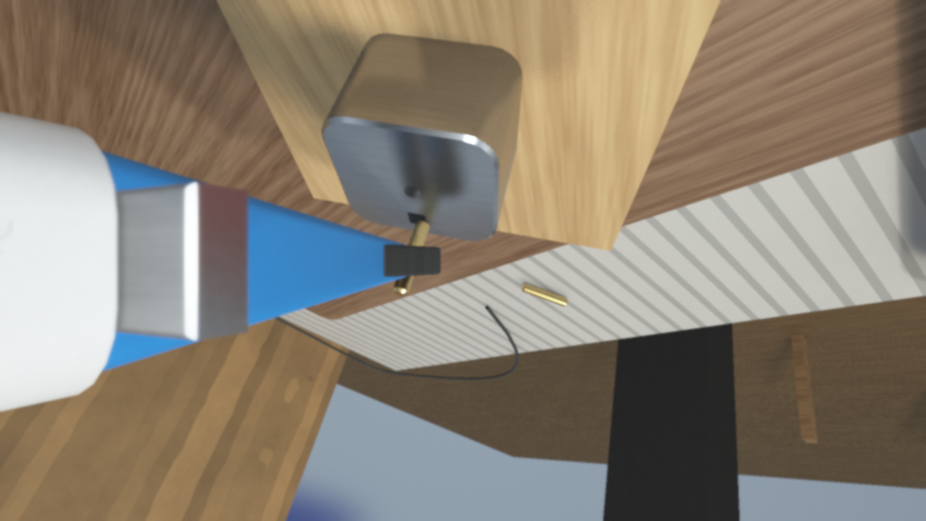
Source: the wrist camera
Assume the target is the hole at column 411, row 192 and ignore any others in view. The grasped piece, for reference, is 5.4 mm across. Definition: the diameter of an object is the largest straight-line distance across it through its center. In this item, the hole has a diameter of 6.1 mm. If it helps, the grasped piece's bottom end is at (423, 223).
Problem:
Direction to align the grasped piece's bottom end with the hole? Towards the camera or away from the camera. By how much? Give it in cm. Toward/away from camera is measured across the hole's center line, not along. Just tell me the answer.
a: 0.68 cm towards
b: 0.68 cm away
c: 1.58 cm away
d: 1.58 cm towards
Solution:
d

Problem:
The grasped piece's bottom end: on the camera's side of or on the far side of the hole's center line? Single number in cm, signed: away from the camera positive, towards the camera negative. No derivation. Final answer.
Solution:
1.58
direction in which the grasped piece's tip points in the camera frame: [0.23, -0.84, 0.48]
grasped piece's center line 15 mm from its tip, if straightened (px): (411, 258)
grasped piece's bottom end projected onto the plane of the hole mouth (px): (423, 223)
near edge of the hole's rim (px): (413, 186)
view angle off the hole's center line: 55.3°

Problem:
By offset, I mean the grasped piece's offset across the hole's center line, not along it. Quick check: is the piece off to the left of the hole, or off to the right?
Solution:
It's off to the right.

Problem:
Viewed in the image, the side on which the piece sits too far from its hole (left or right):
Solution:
Right
